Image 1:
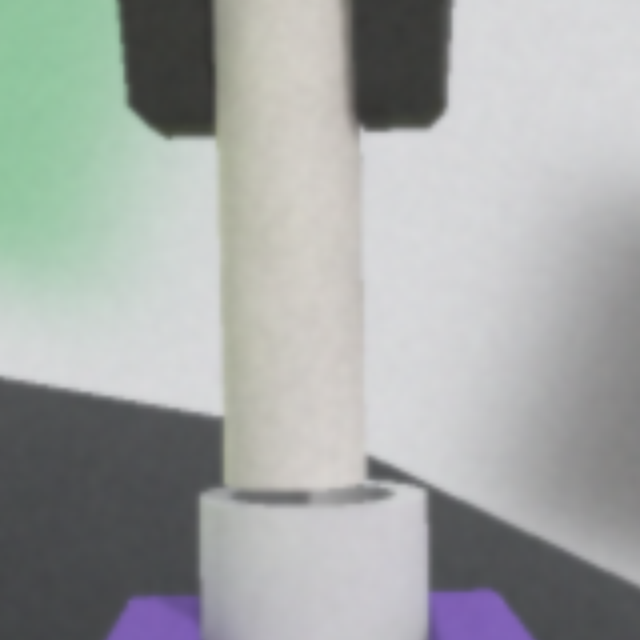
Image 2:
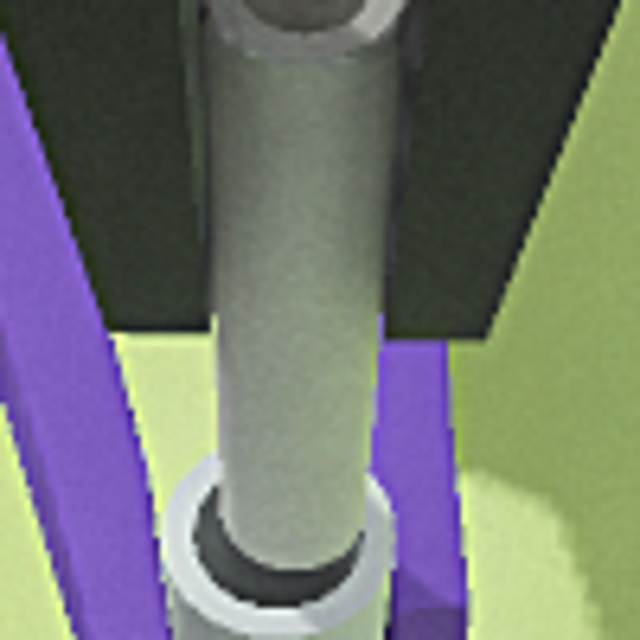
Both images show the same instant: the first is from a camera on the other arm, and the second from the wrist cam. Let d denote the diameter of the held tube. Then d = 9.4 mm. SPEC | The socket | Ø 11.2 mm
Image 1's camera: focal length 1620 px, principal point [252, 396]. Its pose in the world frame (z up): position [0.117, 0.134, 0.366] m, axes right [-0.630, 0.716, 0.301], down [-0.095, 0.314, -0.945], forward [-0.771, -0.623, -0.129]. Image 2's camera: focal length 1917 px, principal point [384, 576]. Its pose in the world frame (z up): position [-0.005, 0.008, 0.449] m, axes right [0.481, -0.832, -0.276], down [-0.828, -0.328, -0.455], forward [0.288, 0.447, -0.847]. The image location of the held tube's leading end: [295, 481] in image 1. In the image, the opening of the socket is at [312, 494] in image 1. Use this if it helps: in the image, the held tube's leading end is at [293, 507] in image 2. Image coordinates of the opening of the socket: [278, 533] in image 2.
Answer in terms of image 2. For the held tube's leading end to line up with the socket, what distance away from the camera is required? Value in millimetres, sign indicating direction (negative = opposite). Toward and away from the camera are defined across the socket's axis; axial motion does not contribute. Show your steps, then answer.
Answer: Image 2: leading end at [293, 507], socket at [278, 533]
Image 1: leading end at [295, 481], socket at [312, 494]
Let g be the gap along the axis, d the offset away from image 2's camera, and s the offset to the right in image 2
s ≈ 0.9 mm
In image 2 it looks 1.7 mm out along the axis: 0.5 g + 0.87 d - 0.01 s = 1.7
In image 1 it looks 0.9 mm out along the axis: 0.99 g - 0.14 d + 0.02 s = 0.9
Solving: g = 1.1 mm, d = 1.3 mm
Final answer: -1.3

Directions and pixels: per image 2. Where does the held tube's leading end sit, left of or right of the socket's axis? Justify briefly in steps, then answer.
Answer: Leading end at [293, 507], socket at [278, 533]
Gap along the axis ≈ 1.1 mm
Pushed straight in, it lands at [293, 515]
Its miss has a component of 14.5 px right
Scale that way ≈ 15.26 px/mm
Offset = 14.5 / 15.26 = 1.0 mm
Final answer: Right

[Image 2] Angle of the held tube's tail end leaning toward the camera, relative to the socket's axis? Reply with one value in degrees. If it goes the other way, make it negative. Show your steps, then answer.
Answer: Leading end at [293, 507]
30 mm back along its center line: [299, 210]
If it were straight, that would be at [299, 210]
The difference has a component of 0.0 px toward the camera
At about 15.26 px/mm, that's 0.0 / 15.26 = 0.0 mm
Its tail end leans asin(0.0 / 30) = 0° that way
Final answer: 0

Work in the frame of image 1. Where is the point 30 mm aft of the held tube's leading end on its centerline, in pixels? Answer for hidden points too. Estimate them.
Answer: [286, 24]

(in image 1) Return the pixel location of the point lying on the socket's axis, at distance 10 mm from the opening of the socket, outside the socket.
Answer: [309, 346]

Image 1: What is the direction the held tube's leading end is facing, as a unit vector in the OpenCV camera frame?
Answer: [0.02, 1.00, 0.08]

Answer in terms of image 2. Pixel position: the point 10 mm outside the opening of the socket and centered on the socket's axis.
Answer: [279, 451]

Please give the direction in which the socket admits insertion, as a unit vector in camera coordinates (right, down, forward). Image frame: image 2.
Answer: [-0.05, 0.48, 0.88]

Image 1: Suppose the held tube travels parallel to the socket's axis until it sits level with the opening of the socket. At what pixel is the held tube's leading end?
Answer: [295, 497]
